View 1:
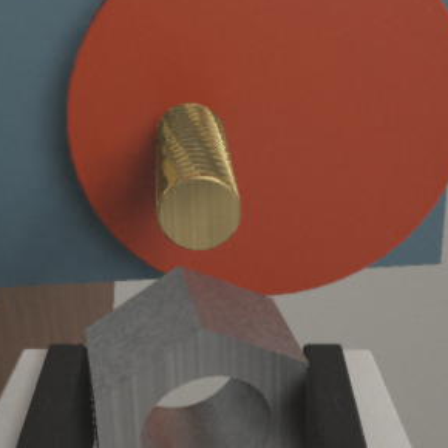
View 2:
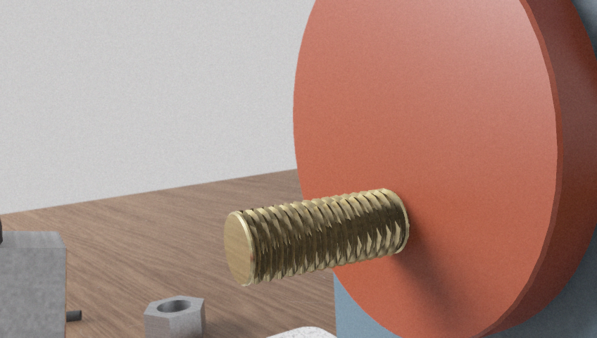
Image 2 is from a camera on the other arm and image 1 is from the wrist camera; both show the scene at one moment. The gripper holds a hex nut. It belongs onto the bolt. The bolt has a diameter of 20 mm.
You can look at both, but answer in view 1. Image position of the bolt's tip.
[199, 214]

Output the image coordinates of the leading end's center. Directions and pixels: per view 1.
[182, 358]

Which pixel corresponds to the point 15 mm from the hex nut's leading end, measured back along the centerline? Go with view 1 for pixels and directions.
[203, 423]

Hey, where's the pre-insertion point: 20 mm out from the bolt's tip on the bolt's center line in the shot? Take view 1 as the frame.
[205, 263]

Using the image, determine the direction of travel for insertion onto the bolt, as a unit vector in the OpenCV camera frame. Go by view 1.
[-0.03, -0.31, 0.95]

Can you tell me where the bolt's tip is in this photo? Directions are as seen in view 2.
[236, 249]

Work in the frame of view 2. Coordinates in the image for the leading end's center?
[57, 311]

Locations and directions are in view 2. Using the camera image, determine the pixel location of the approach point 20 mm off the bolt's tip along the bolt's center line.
[158, 263]

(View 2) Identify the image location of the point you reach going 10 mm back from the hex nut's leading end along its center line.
[6, 314]

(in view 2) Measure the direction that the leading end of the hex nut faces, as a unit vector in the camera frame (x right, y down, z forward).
[0.88, 0.06, 0.46]

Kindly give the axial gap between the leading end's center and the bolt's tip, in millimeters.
43.5 mm

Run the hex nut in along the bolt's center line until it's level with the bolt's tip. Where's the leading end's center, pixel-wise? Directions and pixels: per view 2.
[242, 273]

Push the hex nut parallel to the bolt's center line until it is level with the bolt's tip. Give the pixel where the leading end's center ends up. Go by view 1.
[175, 228]

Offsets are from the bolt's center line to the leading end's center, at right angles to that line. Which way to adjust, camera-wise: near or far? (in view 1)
Near.

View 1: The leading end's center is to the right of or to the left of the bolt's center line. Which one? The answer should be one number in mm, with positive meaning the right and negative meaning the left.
-5.8

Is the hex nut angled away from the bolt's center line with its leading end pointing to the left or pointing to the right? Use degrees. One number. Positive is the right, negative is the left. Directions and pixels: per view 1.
-10

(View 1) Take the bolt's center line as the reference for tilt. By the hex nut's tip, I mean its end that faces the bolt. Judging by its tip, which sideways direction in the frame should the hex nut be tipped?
Right
